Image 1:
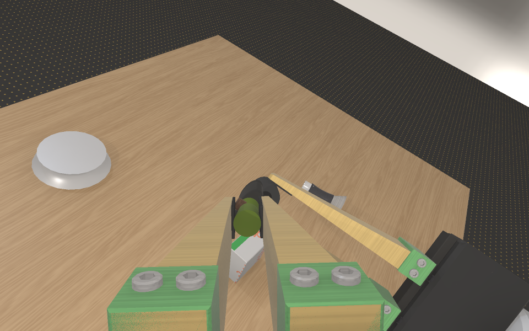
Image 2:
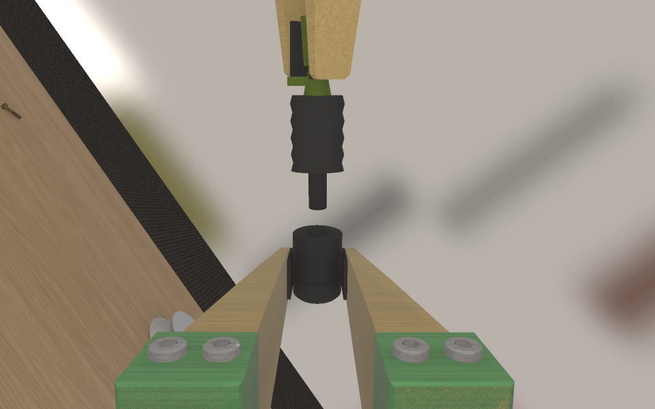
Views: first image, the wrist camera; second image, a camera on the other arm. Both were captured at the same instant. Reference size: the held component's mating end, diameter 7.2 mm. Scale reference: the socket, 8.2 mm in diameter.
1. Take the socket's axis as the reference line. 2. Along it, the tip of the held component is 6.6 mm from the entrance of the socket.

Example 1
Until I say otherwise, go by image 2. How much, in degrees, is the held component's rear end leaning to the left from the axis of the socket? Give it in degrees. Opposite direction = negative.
1
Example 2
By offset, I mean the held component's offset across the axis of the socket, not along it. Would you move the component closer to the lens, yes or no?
Yes
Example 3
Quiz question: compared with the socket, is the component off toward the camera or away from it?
Away from it
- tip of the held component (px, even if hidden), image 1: [251, 190]
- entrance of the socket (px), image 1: [265, 197]
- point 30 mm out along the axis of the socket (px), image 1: [267, 209]
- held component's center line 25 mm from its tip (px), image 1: [249, 199]
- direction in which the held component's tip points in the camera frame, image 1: [-0.01, -0.14, 0.99]
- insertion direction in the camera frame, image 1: [-0.04, -0.14, 0.99]
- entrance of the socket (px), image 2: [317, 233]
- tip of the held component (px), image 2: [317, 207]
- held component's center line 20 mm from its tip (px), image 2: [317, 158]
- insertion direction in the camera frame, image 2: [-0.01, 0.96, 0.28]
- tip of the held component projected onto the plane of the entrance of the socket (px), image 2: [317, 223]
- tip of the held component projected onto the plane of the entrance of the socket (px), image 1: [250, 187]
